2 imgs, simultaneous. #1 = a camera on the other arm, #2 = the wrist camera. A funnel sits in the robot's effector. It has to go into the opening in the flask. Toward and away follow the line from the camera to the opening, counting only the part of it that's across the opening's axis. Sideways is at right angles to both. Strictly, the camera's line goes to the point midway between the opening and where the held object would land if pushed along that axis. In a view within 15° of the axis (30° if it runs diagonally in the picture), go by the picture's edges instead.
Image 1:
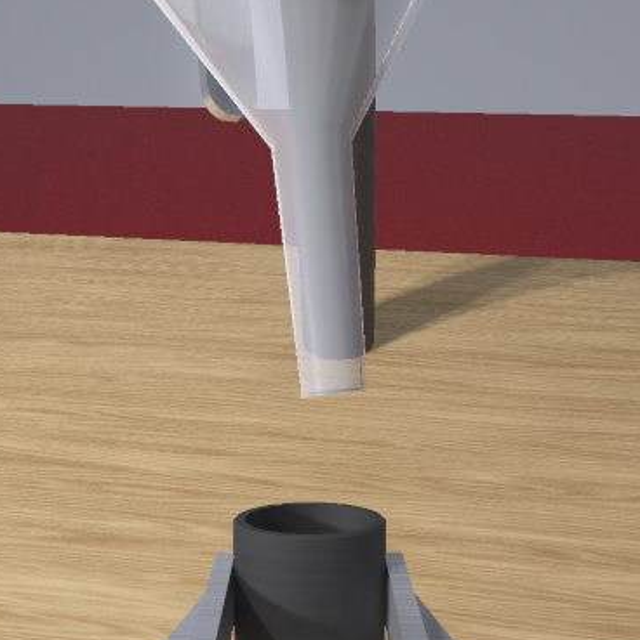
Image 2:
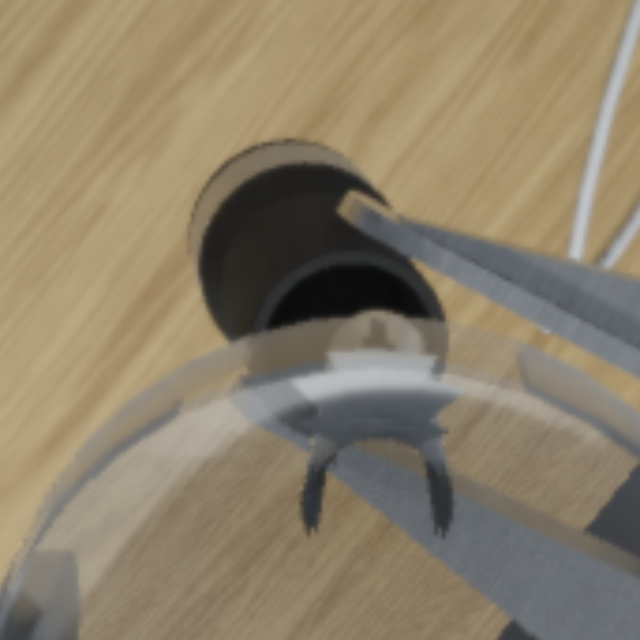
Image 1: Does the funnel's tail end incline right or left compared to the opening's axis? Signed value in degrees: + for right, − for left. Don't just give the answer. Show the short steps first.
Tip at (334, 395)
50 mm back along its center line: (309, 120)
If it were straight, that would be at (335, 105)
The difference has a component of 26.6 px left
At about 5.69 px/mm, that's 26.6 / 5.69 = 4.7 mm
Its tail end leans asin(4.7 / 50) = 5° that way, so its tip points right
So: -5
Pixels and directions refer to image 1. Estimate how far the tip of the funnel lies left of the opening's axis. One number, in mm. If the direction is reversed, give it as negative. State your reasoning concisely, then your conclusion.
Tip at (334, 395), opening at (309, 517)
Gap along the axis ≈ 21.4 mm
Pushed straight in, it lands at (334, 514)
Its miss has a component of 25.0 px right
Scale that way ≈ 5.63 px/mm
Offset = 25.0 / 5.63 = 4.4 mm
So: -4.4
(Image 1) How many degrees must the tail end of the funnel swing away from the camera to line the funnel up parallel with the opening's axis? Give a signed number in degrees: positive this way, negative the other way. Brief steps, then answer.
If it were straight, the funnel would be seen about 85° from end-on
It's seen about 94° from end-on
Its tail end leans 94 - 85 = 9° farther from the camera, so its tip points closer to the camera
So: -9
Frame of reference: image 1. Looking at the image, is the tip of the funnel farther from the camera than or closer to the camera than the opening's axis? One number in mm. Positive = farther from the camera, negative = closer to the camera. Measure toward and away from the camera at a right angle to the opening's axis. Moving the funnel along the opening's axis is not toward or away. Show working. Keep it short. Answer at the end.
Image 1: tip at (334, 395), opening at (309, 517)
Image 2: tip at (377, 357), opening at (349, 347)
Let g be the gap along the axis, d the offset away from image 1's camera, and s the offset to the right in image 1
s ≈ 4.4 mm
In image 1 it looks 21.5 mm out along the axis: 0.97 g + 0.23 d = 21.5
In image 2 it looks 2.7 mm out along the axis: 0.34 g - 0.81 d - 0.48 s = 2.7
Solving: g = 21.4 mm, d = 3.1 mm
So: 3.1
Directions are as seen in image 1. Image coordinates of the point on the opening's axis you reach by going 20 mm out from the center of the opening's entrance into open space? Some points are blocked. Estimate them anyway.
(309, 404)
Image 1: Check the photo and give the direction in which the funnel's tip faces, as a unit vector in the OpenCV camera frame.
[0.09, 0.99, -0.06]
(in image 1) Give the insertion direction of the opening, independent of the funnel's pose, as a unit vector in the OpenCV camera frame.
[0.00, 1.00, 0.10]
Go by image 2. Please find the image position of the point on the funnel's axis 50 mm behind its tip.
(377, 522)
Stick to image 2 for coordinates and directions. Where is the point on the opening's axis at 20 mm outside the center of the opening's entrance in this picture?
(376, 396)
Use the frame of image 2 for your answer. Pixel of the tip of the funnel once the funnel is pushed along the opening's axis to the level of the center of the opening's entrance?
(348, 308)
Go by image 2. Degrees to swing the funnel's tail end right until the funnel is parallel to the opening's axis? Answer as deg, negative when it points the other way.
9
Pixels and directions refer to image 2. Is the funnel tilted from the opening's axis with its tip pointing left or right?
Right
